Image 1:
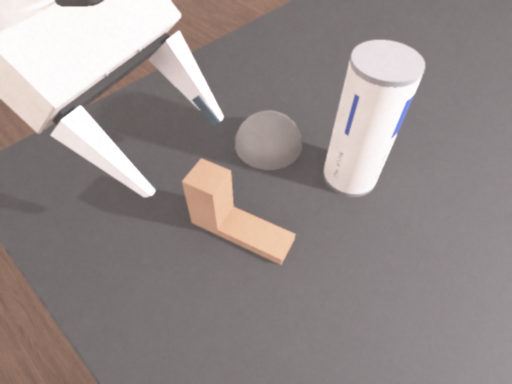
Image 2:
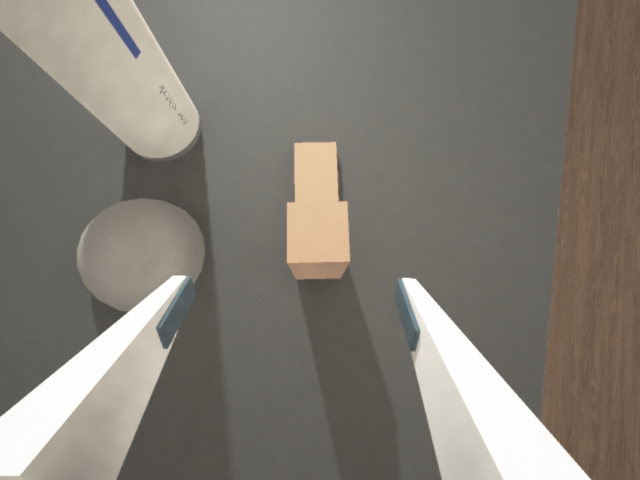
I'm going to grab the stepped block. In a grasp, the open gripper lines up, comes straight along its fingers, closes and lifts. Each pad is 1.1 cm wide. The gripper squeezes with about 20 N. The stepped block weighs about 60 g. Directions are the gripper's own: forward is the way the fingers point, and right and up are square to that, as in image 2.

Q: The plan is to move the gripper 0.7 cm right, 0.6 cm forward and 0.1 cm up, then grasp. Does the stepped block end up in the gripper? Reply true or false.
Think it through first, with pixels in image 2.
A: Open fingertips: (213, 276) and (407, 278)
Their height above the table: 5.9 cm
Way in: clear.
Between the pads: nothing. They close 0.4 cm short of it.
Answer: false
